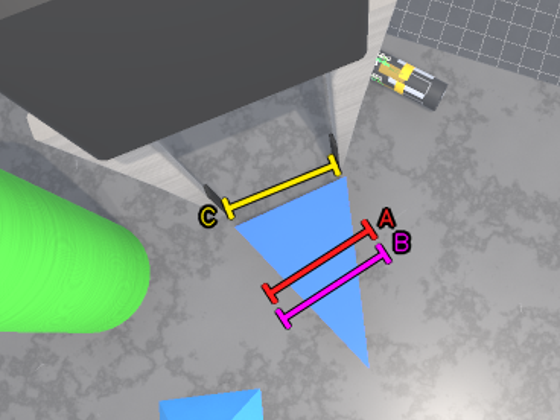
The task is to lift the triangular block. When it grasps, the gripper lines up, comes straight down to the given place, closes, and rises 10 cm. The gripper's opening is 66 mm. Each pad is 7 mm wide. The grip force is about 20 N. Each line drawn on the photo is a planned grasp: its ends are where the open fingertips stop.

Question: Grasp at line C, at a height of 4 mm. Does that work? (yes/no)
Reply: no
